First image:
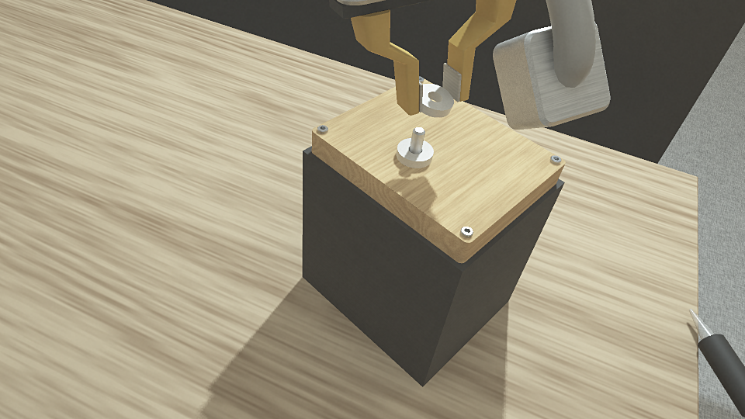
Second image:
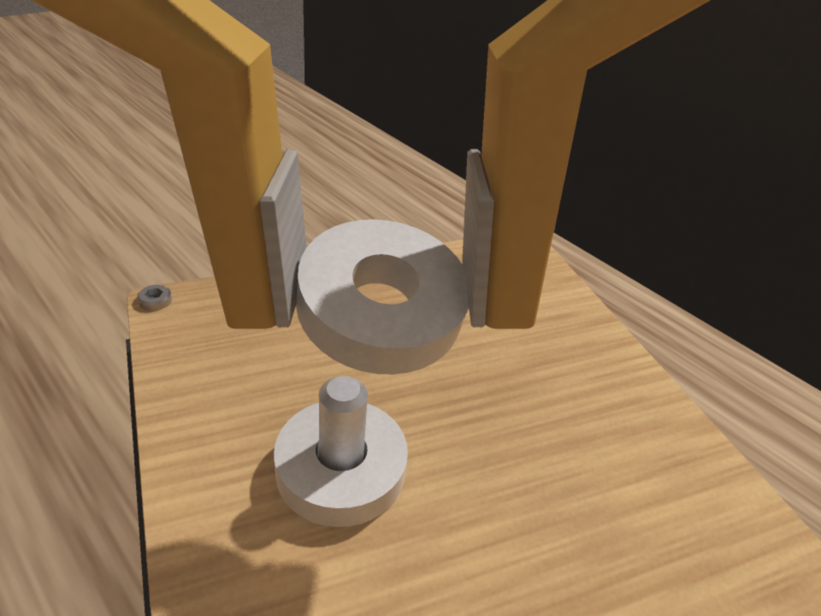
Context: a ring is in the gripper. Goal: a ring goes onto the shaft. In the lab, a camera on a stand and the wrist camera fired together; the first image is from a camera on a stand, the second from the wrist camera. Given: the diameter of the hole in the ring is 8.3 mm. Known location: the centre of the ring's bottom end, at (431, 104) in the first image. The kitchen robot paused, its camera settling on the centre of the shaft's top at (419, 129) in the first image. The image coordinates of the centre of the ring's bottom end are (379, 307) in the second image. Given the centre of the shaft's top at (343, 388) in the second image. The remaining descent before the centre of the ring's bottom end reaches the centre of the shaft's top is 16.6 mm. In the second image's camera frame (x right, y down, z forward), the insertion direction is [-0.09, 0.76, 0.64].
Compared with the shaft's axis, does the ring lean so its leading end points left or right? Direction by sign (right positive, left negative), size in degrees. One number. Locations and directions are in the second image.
-5
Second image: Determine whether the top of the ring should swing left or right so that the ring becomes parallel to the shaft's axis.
left
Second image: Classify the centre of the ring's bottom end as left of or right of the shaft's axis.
right
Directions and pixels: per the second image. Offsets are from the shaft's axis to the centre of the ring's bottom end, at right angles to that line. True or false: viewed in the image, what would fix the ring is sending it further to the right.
False
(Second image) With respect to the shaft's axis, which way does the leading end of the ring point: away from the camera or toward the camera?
away
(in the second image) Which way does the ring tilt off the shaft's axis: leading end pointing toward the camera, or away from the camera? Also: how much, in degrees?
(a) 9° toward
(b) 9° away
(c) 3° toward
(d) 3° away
b
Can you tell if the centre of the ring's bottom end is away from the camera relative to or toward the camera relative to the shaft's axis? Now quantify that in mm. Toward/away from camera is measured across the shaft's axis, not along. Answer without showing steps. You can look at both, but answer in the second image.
toward, 1 mm
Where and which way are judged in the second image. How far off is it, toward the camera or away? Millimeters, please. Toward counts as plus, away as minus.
+1 mm
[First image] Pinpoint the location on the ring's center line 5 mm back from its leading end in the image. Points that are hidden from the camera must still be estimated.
(434, 97)
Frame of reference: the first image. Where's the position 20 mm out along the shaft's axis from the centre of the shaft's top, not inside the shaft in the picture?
(425, 99)
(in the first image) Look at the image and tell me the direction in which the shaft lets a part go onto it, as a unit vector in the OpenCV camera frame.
[-0.09, 0.70, 0.71]
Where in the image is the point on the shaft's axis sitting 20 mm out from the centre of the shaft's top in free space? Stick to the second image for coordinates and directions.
(346, 279)
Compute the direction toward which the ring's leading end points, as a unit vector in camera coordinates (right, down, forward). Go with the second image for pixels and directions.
[-0.18, 0.65, 0.74]
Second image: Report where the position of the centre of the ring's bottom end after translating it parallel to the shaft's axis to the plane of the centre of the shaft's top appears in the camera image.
(373, 394)
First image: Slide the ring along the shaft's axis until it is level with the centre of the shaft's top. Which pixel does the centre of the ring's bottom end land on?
(426, 129)
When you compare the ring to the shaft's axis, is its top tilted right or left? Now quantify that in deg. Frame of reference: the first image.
right, 9°
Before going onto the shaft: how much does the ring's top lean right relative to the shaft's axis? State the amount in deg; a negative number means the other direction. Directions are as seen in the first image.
9
